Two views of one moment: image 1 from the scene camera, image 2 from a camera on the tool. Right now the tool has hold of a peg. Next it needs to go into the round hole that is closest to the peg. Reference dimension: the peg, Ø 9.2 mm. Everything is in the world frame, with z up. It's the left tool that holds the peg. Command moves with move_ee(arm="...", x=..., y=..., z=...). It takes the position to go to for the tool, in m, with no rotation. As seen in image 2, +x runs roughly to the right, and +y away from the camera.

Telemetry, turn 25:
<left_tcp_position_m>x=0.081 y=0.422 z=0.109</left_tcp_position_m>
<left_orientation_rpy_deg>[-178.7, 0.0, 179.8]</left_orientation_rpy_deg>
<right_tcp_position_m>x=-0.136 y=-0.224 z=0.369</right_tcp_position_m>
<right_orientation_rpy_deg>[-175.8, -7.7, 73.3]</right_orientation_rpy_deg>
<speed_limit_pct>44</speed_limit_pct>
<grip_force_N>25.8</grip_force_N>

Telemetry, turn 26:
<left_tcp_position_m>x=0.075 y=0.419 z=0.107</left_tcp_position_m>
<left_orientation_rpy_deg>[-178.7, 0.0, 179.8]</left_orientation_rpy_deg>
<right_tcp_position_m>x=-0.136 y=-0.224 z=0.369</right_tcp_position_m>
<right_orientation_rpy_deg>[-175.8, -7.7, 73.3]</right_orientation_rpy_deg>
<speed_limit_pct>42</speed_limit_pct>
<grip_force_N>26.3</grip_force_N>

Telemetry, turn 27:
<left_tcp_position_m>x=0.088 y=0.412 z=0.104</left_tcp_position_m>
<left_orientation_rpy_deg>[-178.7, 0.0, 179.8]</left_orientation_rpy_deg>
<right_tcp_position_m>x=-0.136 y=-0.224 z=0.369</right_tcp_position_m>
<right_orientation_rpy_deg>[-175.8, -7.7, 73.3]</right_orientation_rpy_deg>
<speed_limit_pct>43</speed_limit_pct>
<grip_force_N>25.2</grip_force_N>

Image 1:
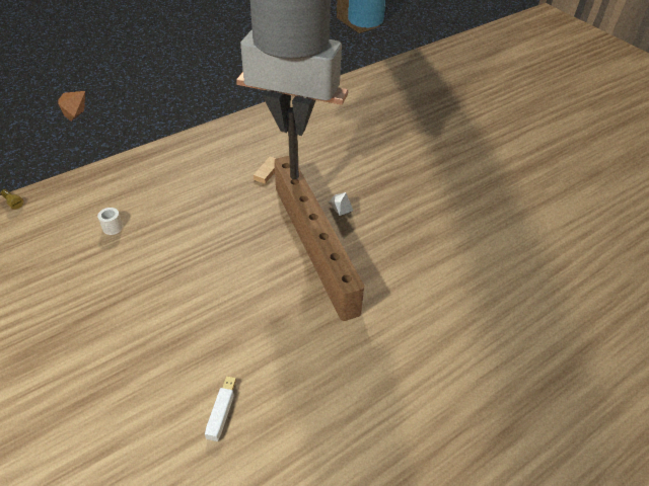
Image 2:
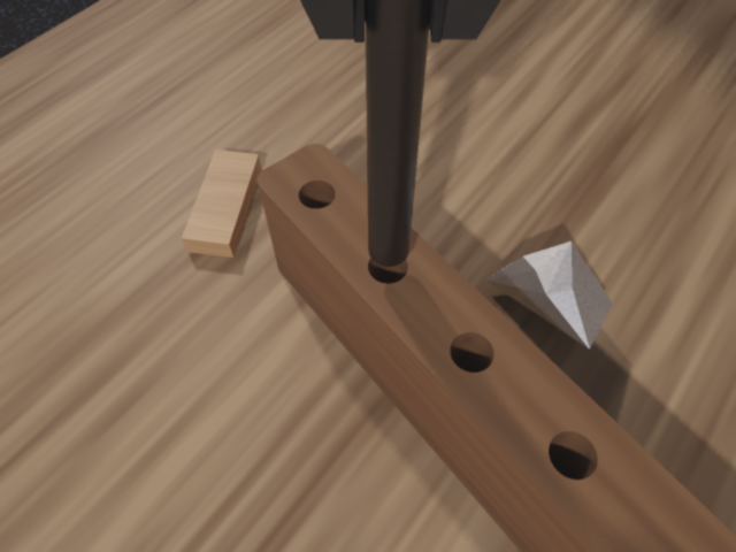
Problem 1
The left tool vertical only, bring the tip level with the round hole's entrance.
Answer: move_ee(arm="left", x=0.088, y=0.412, z=0.097)

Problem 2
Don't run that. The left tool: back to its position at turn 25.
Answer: move_ee(arm="left", x=0.081, y=0.422, z=0.109)

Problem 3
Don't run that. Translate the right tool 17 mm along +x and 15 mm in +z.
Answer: move_ee(arm="right", x=-0.119, y=-0.224, z=0.384)
